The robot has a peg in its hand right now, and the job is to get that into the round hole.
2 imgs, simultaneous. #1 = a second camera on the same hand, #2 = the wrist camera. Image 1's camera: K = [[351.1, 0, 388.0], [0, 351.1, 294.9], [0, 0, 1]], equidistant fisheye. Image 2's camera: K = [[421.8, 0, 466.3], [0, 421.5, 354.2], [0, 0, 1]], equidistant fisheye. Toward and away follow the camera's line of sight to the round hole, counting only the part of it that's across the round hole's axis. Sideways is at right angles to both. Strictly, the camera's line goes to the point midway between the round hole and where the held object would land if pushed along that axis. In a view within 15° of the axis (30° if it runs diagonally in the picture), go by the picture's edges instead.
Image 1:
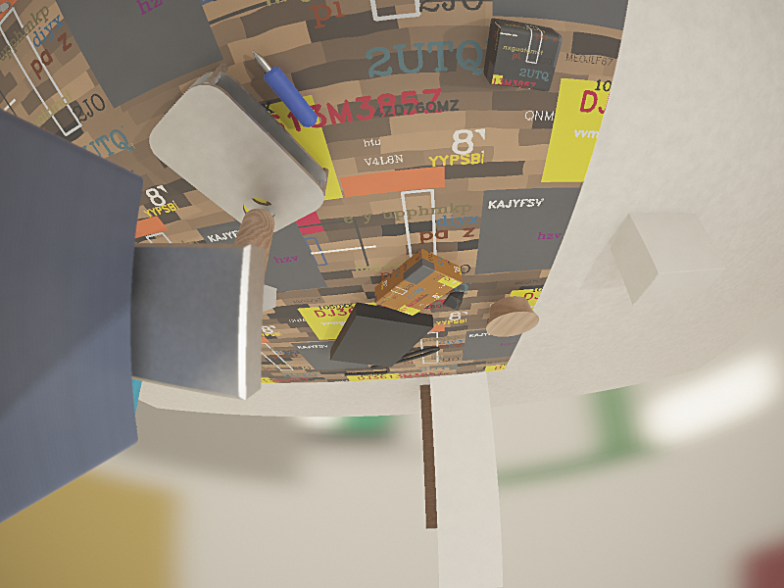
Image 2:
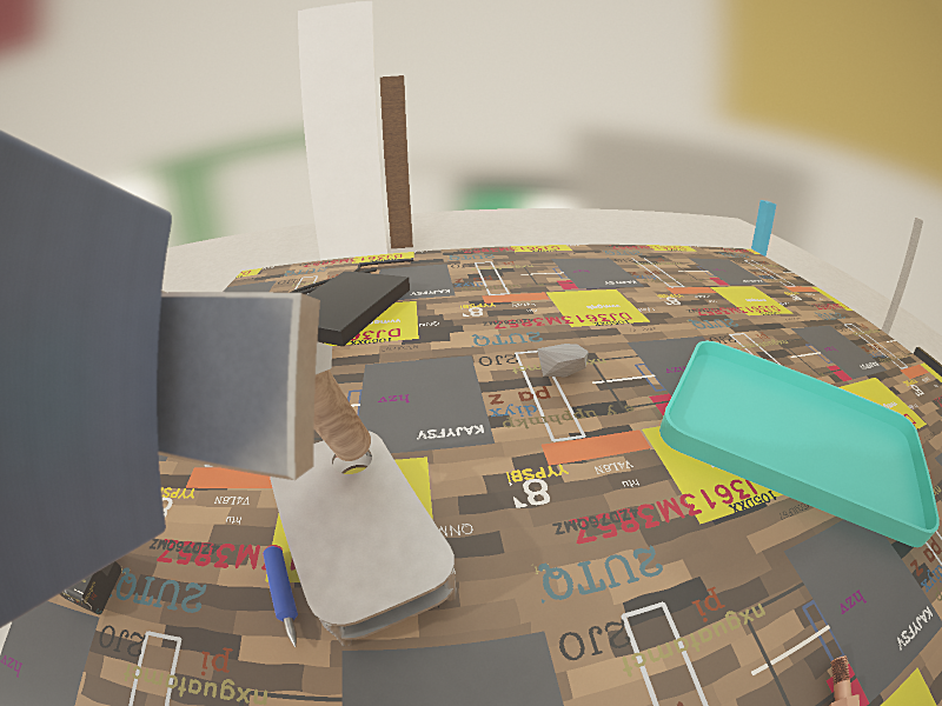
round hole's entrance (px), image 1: (259,210)
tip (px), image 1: (258,223)
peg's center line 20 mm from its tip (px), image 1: (253,241)
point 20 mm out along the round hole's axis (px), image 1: (251,235)
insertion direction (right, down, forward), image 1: [-0.02, -0.85, 0.53]
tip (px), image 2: (352,443)
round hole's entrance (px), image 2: (351,459)
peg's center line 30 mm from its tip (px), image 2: (326,407)
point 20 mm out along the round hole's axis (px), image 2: (343,427)
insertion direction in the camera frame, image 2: [0.02, 0.85, 0.53]
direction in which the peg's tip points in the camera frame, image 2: [0.16, 0.66, 0.74]
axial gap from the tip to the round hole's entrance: 5.9 mm
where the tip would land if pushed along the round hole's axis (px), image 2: (354,452)
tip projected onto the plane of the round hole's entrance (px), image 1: (260,215)
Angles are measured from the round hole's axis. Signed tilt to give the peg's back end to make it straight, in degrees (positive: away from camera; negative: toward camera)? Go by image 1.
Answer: +18°
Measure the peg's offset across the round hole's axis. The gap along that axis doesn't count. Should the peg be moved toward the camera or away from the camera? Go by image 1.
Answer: toward the camera
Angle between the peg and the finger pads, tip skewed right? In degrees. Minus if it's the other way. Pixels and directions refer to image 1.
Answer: -11
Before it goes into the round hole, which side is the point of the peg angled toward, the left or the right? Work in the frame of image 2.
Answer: It's angled toward the right.
